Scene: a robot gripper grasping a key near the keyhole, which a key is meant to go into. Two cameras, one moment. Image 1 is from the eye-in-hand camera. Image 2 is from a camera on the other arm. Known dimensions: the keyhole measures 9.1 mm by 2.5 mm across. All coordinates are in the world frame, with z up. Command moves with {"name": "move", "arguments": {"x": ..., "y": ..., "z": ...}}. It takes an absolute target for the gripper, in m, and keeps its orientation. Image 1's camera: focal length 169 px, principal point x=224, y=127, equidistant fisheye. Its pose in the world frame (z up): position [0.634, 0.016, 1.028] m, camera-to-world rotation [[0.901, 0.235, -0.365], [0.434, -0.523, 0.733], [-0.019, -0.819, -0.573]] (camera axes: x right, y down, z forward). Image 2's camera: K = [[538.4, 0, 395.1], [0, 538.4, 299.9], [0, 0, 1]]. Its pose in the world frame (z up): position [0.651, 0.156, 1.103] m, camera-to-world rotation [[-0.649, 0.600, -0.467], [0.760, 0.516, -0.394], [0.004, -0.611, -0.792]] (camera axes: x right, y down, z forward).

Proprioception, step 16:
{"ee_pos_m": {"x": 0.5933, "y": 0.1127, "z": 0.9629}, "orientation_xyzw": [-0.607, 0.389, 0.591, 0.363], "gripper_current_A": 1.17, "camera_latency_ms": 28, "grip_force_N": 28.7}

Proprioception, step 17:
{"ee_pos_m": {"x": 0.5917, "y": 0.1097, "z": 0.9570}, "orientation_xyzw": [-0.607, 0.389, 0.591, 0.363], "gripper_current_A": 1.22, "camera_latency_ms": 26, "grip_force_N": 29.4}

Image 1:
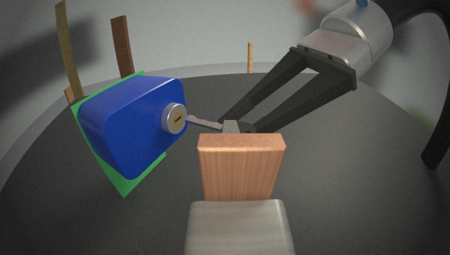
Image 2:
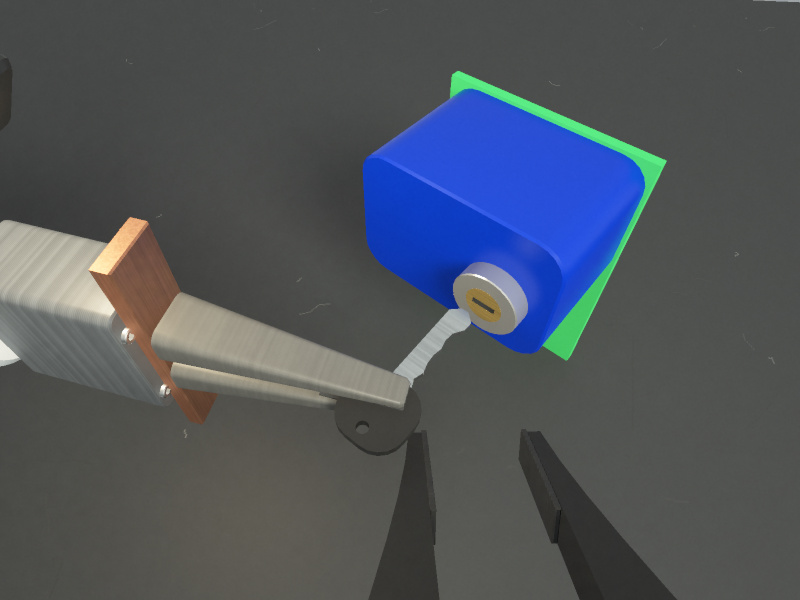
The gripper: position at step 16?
{"x": 0.5933, "y": 0.1127, "z": 0.9629}

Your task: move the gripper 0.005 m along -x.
{"name": "move", "arguments": {"x": 0.5867, "y": 0.1097, "z": 0.9570}}
